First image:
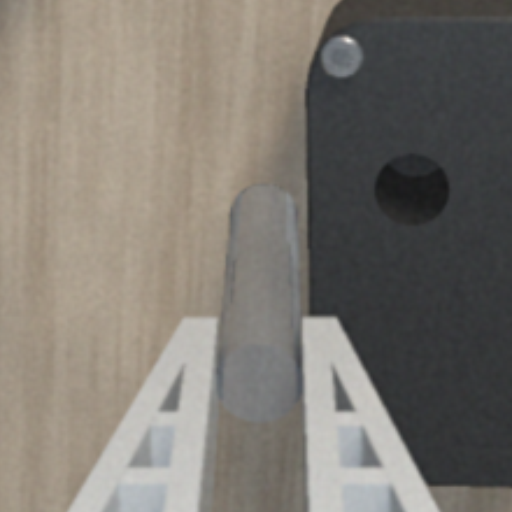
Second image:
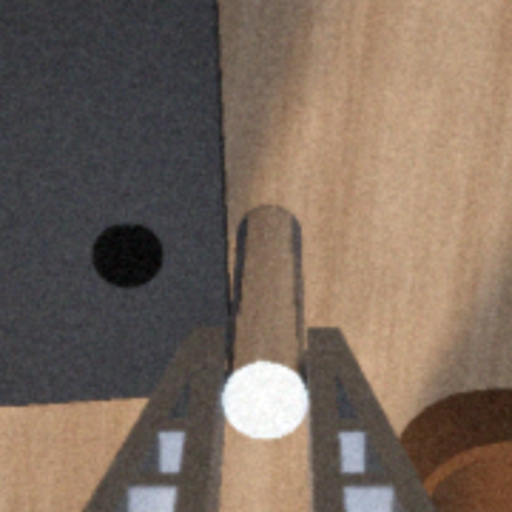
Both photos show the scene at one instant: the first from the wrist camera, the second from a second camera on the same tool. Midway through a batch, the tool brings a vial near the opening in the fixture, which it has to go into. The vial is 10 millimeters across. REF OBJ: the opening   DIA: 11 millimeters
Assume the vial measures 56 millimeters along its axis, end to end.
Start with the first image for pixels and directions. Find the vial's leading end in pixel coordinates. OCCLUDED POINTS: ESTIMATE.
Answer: (263, 213)
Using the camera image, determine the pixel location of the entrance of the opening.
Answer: (412, 190)
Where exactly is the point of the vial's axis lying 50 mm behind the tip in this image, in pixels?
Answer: (260, 360)
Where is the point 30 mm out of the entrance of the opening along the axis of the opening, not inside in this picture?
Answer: (406, 259)
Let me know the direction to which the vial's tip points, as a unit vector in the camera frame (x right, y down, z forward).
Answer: [0.00, -0.40, 0.92]
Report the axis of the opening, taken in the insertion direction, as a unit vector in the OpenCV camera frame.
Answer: [0.10, -0.36, 0.93]
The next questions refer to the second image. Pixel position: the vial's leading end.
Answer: (269, 234)
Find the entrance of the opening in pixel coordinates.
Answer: (127, 255)
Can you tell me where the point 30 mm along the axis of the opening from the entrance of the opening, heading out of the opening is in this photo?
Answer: (129, 343)
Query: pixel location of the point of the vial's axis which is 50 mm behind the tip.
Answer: (265, 378)
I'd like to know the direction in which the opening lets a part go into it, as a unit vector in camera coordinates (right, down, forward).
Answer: [-0.10, -0.43, 0.90]
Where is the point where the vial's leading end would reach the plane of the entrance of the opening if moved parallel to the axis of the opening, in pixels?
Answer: (268, 228)
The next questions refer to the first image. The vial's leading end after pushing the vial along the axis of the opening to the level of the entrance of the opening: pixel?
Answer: (265, 208)
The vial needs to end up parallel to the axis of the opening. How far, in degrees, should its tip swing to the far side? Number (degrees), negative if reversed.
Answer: 1
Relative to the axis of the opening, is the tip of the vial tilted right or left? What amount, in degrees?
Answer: Left, 6°
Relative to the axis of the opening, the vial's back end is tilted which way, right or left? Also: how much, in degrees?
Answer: Right, 6°
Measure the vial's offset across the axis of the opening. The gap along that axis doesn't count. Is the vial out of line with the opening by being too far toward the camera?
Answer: No
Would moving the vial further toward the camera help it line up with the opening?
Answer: Yes
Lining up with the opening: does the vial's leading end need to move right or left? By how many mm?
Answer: Right, 20.5 mm
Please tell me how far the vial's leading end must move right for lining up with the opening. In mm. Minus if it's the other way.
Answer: 20.5
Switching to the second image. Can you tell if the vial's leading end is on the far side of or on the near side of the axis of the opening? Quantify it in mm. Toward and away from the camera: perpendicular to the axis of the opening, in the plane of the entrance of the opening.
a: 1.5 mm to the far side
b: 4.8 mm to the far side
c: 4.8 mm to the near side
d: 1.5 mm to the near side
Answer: d
